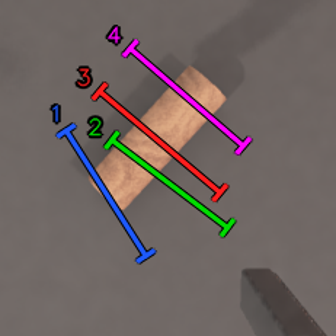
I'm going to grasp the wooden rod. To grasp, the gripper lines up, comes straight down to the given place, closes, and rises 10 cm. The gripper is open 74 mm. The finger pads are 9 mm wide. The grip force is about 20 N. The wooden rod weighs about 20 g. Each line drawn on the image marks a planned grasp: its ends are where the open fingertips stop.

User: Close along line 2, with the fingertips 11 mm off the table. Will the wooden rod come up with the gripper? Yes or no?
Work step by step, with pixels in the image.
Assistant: Open fingertips: (111, 140) and (227, 227)
Way in: clear.
The fingers overlap it by 13 mm from their tips.
Width at the pads: 25 mm
Once gripped, the pads press on it about 10° from head-on.
Weight: about 20 g
Center of mass: (155, 138), 14 mm horizontally from the middle of where it's gripped
The pads can hold that.
Answer: Yes
